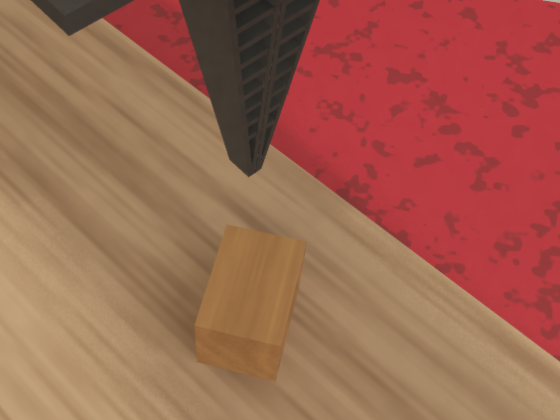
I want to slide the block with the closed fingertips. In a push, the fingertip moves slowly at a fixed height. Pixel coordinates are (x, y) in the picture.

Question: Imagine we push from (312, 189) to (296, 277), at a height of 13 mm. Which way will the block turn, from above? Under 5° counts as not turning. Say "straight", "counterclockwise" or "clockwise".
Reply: clockwise
